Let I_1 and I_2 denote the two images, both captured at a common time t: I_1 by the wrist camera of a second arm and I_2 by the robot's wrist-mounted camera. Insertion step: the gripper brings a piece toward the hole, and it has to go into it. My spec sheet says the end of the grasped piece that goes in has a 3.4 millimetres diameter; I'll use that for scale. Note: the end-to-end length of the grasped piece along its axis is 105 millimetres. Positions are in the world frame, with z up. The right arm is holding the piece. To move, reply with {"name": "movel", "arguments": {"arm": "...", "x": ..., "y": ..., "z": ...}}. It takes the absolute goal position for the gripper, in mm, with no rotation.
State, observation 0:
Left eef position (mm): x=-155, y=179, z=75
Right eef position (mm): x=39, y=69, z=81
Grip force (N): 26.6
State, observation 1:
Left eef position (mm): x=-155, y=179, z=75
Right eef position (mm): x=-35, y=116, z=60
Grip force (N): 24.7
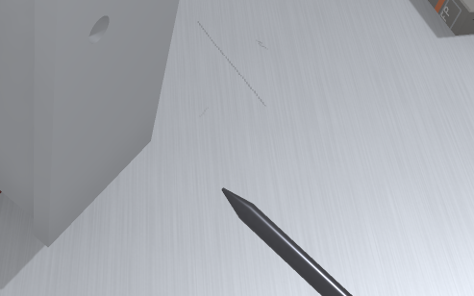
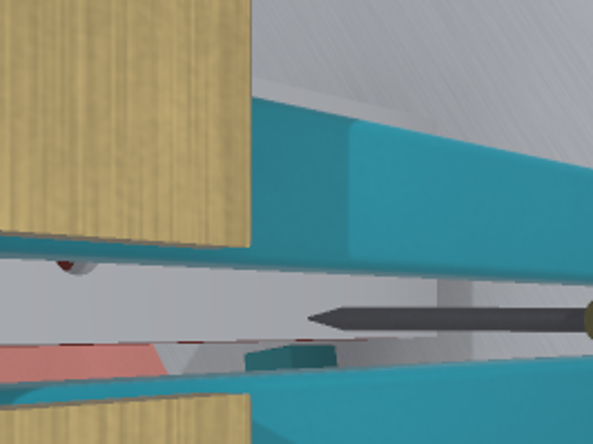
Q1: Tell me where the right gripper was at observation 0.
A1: x=39, y=69, z=81
